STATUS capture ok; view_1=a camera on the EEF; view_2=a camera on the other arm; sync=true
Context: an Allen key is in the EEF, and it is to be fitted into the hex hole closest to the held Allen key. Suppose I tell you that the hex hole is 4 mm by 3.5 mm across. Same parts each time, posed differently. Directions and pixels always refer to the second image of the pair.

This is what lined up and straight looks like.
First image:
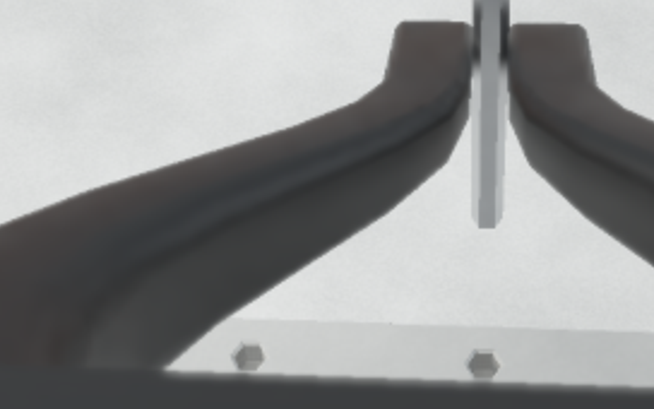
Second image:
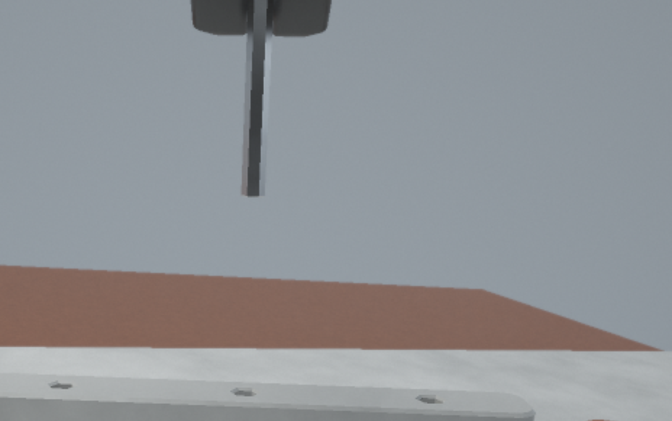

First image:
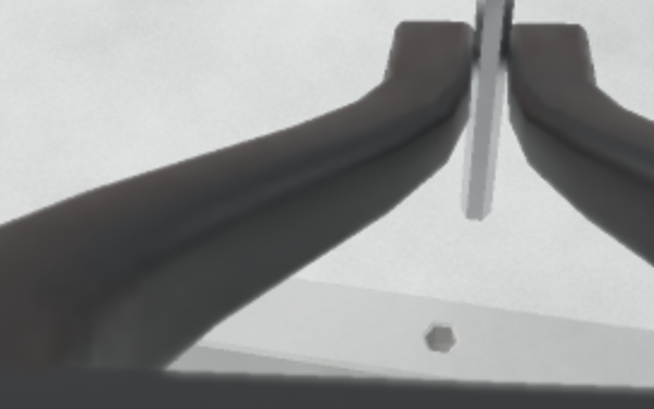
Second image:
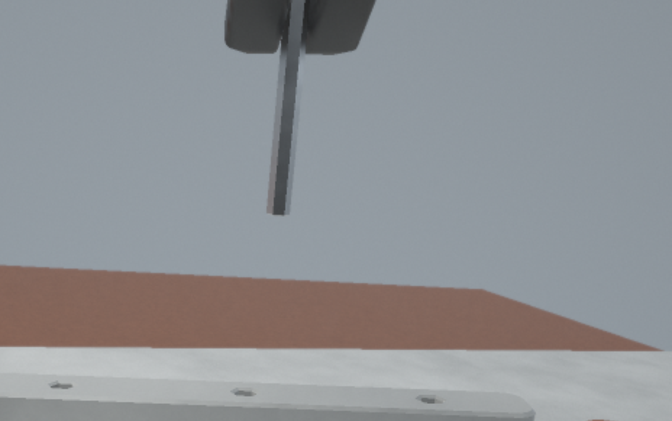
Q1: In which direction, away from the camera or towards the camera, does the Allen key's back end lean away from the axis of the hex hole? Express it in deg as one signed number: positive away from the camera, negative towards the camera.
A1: -2

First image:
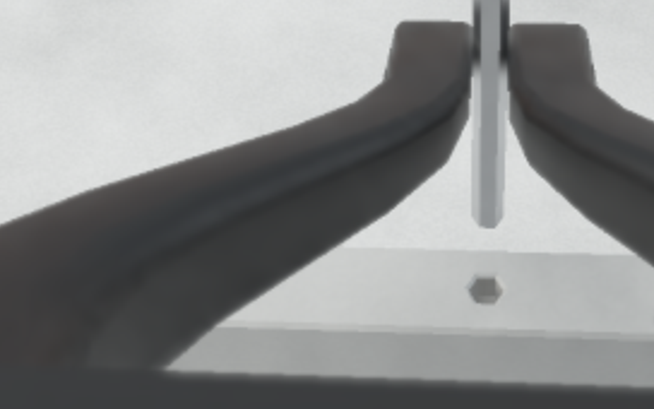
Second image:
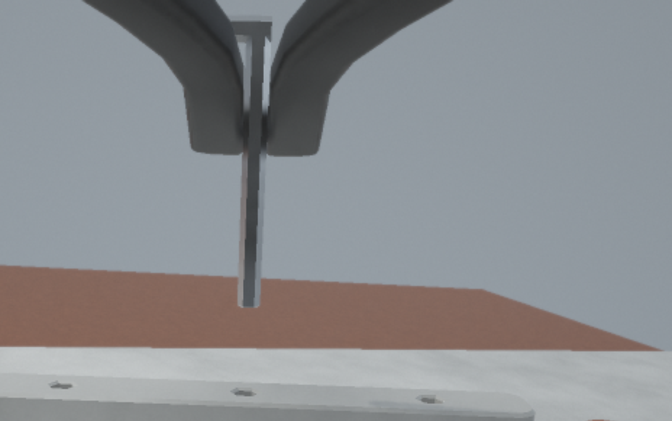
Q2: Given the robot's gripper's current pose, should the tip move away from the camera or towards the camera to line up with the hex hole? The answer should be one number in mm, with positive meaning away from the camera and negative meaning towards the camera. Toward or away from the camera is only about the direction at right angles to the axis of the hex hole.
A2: 0.1
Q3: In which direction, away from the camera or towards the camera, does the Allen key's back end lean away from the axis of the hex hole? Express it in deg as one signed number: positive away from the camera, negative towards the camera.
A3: 0
